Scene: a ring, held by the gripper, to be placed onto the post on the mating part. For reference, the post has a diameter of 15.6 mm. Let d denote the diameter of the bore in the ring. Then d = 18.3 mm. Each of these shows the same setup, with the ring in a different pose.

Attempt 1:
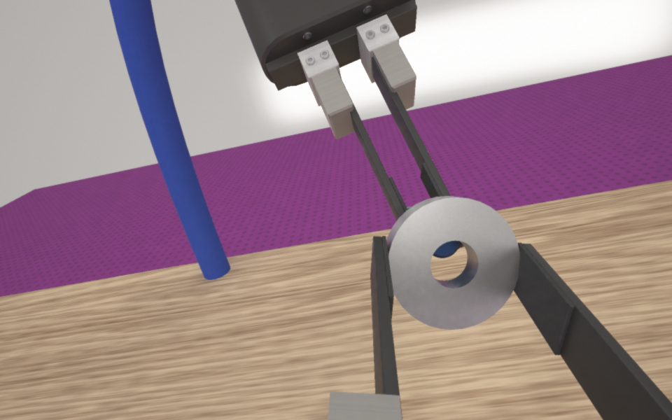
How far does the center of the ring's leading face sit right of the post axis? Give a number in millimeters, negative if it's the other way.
-2
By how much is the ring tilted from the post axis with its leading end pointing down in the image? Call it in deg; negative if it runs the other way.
-0.4
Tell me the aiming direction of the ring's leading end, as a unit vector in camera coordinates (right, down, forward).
[-0.05, -0.09, 0.99]
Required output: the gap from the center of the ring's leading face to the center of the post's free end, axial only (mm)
13 mm

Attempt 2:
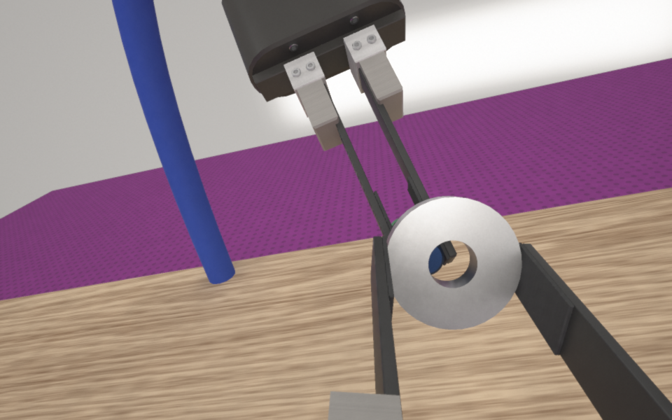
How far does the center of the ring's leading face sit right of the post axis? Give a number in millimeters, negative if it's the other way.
7
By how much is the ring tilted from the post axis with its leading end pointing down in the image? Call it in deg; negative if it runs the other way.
0.1
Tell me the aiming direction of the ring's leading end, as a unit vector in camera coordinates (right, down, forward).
[0.07, -0.08, 0.99]
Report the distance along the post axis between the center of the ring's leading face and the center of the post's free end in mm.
Unclear from nearly end-on: probably 0 to 18 mm. A side view would settle it.

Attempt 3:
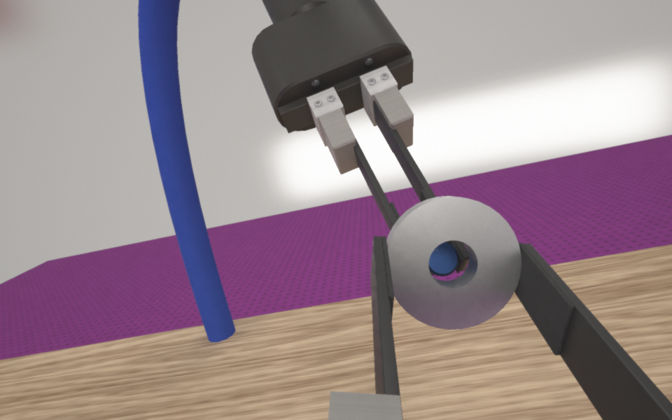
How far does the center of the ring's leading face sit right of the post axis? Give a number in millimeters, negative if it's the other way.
-2
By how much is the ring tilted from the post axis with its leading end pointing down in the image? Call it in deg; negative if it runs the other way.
-10.7
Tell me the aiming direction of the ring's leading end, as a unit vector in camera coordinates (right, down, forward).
[0.04, -0.08, 1.00]
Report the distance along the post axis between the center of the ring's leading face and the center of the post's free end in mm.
Unclear from nearly end-on: probably 9 to 29 mm. A side view would settle it.
